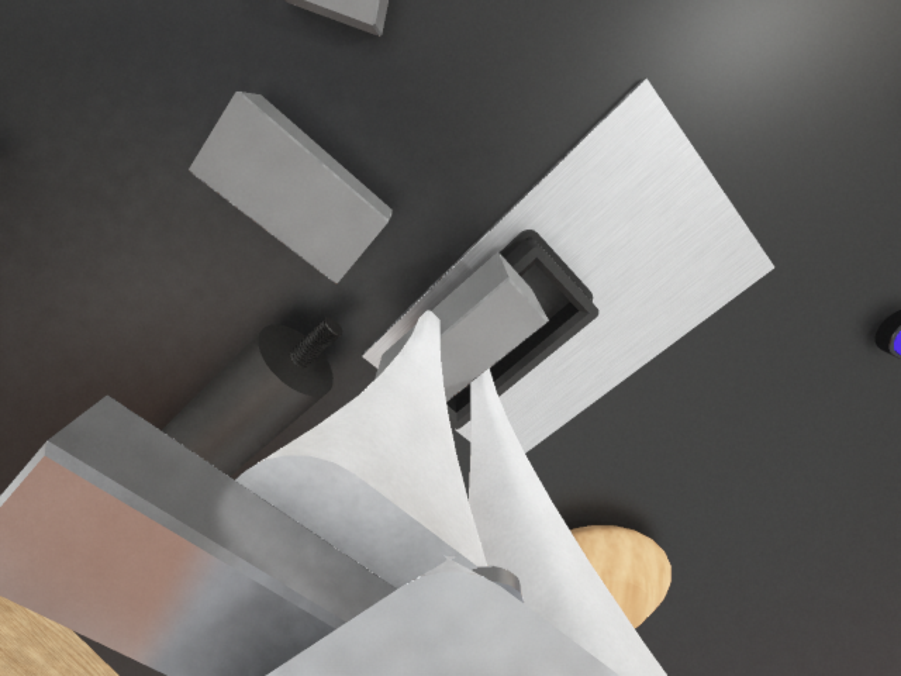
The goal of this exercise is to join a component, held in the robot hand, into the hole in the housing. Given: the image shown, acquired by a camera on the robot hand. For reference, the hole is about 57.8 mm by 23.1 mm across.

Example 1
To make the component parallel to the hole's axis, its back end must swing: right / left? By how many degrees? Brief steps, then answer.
Leading end at (454, 322)
20 mm back along its center line: (455, 349)
If it were straight, that would be at (456, 350)
The difference has a component of 1.3 px left
At about 3.5 px/mm, that's 1.3 / 3.5 = 0.4 mm
Its back end leans asin(0.4 / 20) = 1° that way, so its leading end points right
=> Right, 1°
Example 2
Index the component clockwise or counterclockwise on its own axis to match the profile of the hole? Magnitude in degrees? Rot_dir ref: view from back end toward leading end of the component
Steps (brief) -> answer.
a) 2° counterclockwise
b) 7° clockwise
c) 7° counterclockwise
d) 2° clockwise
Across its leading end, its midline runs from (401, 367) to (513, 271)
Matched to the hole, that would run from (403, 369) to (511, 269)
So it's rolled about 2° clockwise
=> a
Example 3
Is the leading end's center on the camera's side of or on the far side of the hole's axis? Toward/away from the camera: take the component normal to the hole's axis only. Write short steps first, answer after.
Leading end at (454, 322), hole at (493, 347)
Gap along the axis ≈ 1.9 mm
Pushed straight in, it lands at (454, 319)
Its miss has a component of 33.9 px towards the camera
Scale that way ≈ 2.67 px/mm
Offset = 33.9 / 2.67 = 12.7 mm
=> Camera's side
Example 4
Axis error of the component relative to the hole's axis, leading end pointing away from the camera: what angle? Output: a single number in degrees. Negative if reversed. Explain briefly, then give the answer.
Leading end at (454, 322)
20 mm back along its center line: (455, 349)
If it were straight, that would be at (456, 350)
The difference has a component of 1.8 px towards the camera
At about 3.1 px/mm, that's 1.8 / 3.1 = 0.6 mm
Its back end leans asin(0.6 / 20) = 2° that way, so its leading end points away from the camera
=> +2
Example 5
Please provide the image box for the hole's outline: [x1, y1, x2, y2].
[410, 265, 580, 416]
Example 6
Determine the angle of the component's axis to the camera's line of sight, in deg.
23°
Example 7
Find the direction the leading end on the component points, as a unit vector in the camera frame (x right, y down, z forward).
[0.00, -0.42, 0.91]
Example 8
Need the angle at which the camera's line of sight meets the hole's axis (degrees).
28°
